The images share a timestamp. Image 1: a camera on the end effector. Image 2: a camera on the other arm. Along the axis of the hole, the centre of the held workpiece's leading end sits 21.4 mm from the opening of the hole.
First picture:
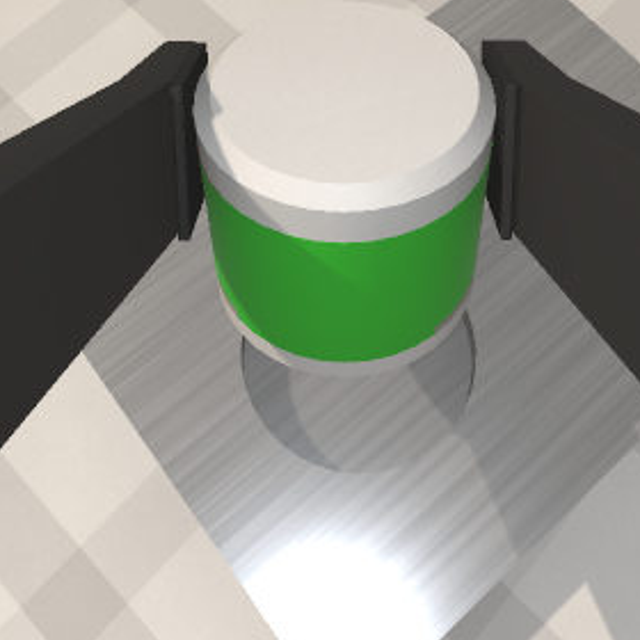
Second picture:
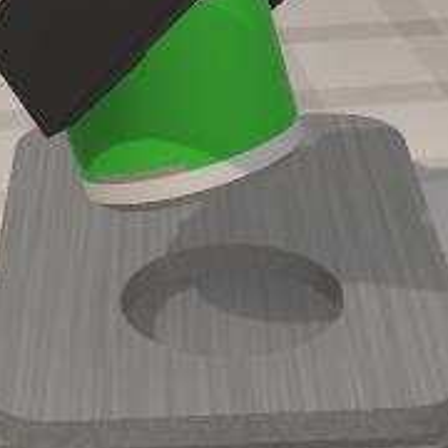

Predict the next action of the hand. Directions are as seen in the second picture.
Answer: Tilt the held workpiece's rear end 15 deg right and 10 deg toward the camera, pivoting on its bottom. Move the held workpiece 5 mm right and 1 mm toward the camera. Then slide it straight in.
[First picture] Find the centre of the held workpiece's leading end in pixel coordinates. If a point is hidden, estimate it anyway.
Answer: [345, 272]
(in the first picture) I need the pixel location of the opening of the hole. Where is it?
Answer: [358, 348]
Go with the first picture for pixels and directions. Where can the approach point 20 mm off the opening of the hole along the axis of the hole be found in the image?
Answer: [362, 308]
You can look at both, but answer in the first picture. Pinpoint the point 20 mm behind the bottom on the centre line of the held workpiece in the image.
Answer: [344, 171]
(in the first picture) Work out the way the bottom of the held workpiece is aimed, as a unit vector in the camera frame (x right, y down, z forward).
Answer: [0.01, 0.75, 0.66]
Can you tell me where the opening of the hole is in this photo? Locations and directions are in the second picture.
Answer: [232, 296]
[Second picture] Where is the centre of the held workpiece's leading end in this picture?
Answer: [198, 173]
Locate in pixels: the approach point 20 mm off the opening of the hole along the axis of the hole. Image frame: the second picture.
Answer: [231, 184]
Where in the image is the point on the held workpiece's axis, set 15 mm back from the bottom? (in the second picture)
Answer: [170, 79]
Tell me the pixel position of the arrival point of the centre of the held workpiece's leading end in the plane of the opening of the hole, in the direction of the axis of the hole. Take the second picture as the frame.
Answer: [200, 294]
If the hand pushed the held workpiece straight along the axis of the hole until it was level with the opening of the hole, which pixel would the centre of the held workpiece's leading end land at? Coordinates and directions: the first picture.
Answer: [343, 318]
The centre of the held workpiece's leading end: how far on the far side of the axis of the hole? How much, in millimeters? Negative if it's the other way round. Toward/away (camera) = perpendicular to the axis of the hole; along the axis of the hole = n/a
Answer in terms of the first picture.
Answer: 4
